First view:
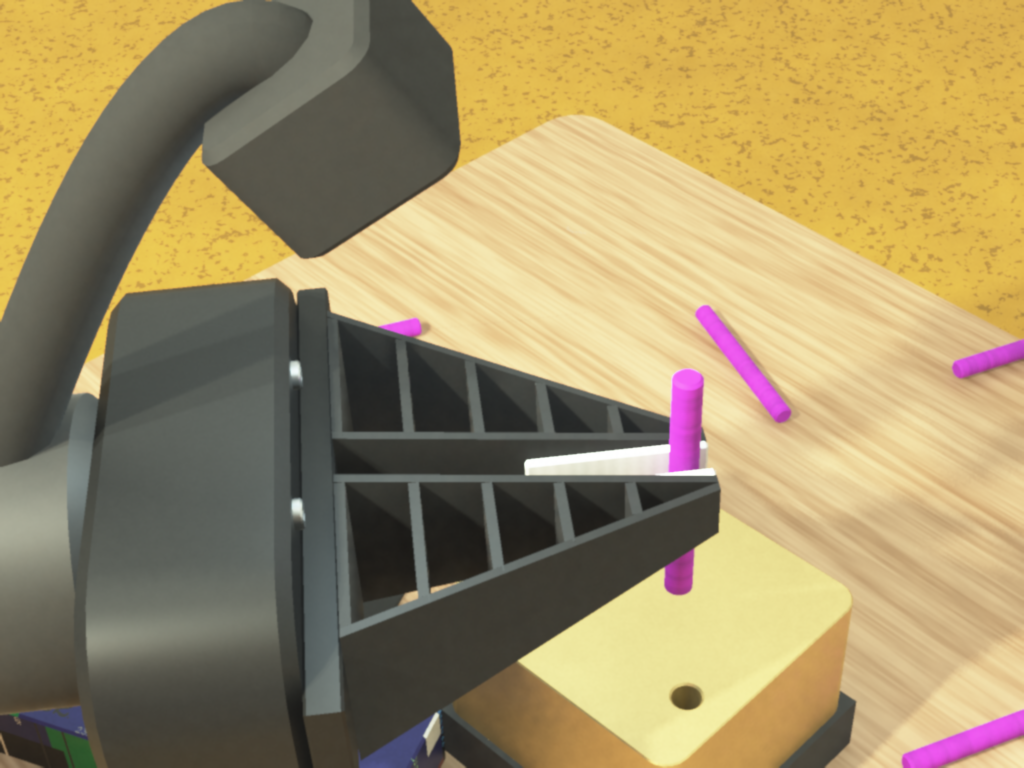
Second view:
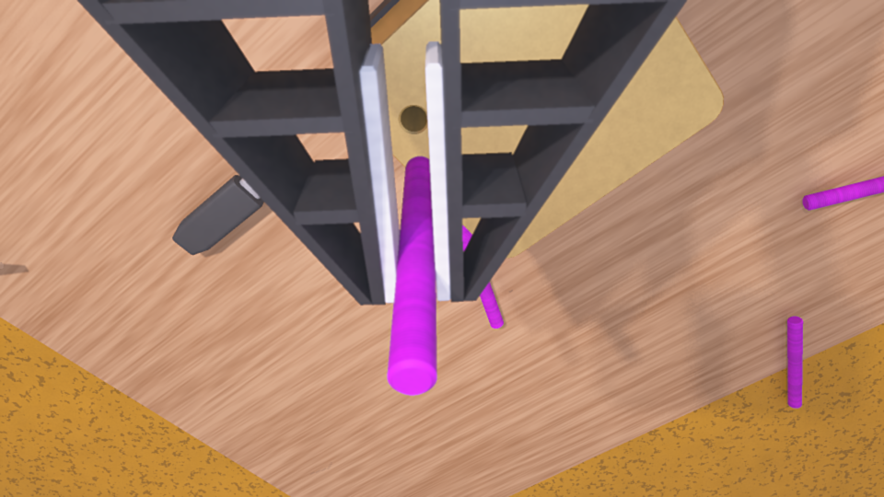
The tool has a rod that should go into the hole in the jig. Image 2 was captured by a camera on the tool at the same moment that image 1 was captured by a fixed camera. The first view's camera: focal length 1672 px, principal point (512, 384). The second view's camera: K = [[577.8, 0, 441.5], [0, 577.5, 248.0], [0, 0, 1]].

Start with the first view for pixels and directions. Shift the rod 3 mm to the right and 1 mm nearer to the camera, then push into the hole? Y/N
Yes. It's already straight, so go ahead.
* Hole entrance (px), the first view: (686, 696)
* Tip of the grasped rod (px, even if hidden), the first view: (678, 587)
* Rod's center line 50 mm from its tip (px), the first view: (688, 379)
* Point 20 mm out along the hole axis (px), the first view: (690, 627)
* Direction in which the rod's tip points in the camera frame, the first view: [0.03, 0.76, 0.65]
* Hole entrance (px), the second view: (413, 119)
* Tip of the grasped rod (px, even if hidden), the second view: (420, 168)
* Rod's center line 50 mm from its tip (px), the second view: (412, 377)
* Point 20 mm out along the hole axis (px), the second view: (411, 158)
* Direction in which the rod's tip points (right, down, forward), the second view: [-0.01, -0.55, 0.83]
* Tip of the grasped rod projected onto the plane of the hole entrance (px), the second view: (422, 109)
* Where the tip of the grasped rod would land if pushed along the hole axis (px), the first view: (673, 689)
